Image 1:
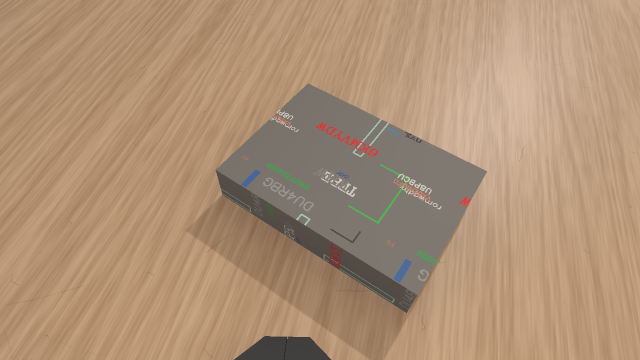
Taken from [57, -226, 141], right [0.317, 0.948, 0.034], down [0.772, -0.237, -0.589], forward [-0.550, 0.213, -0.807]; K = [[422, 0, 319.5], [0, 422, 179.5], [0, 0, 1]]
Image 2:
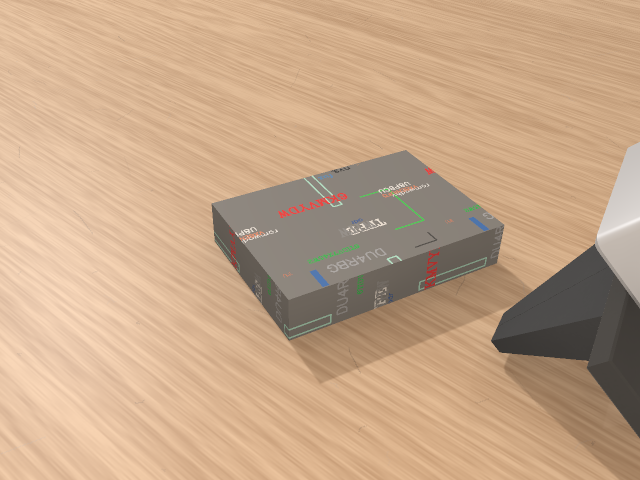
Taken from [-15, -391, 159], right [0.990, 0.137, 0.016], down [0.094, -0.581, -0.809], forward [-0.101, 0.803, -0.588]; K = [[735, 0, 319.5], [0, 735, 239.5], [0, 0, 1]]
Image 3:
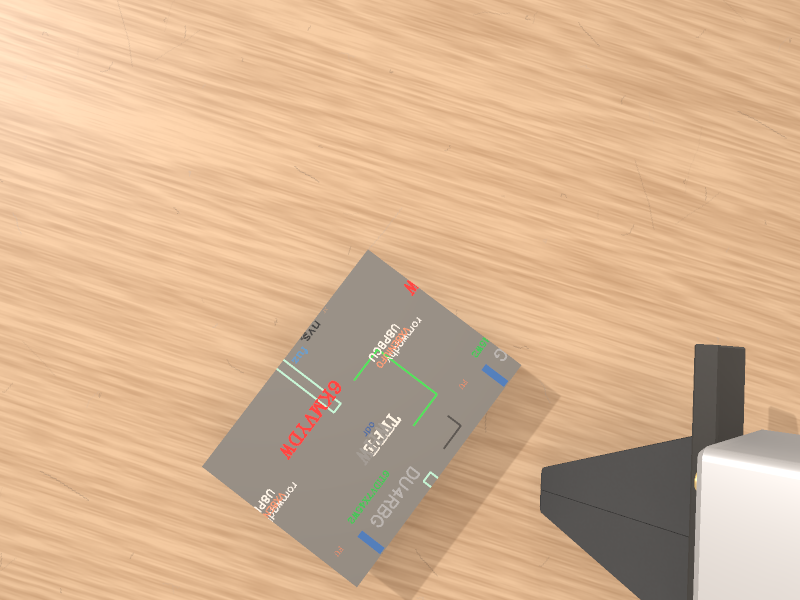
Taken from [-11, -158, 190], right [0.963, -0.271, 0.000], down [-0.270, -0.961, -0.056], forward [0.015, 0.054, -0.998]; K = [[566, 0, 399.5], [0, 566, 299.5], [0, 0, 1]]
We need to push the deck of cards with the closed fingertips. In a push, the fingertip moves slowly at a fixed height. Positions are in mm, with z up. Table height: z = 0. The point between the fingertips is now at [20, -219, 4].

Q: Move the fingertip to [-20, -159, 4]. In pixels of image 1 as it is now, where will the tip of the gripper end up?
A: [406, 194]

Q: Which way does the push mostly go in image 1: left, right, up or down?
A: up

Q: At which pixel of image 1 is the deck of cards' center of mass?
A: [351, 183]

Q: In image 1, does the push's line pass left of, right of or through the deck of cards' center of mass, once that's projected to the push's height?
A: Right of it

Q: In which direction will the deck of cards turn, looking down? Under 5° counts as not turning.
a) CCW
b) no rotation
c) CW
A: a
